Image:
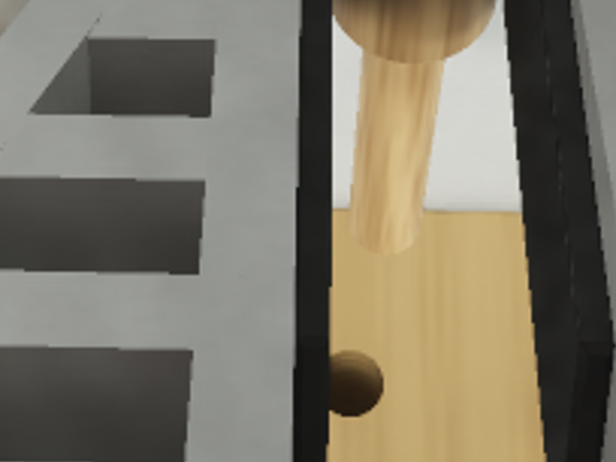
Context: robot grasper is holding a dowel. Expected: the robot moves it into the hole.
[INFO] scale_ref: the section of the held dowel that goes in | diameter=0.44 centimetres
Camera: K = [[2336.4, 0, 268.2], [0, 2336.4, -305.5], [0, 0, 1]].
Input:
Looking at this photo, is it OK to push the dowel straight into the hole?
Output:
No. Move the dowel 1.2 mm left. Then slide it straight in.
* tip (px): (384, 220)
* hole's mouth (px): (350, 383)
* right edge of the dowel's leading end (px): (420, 224)
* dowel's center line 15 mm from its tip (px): (396, 113)
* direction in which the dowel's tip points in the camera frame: [-0.01, 0.58, 0.82]
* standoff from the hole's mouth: 32.6 mm
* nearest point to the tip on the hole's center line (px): (365, 219)
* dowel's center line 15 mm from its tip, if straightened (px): (395, 121)
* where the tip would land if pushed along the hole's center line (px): (366, 383)
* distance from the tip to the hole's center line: 1.2 mm
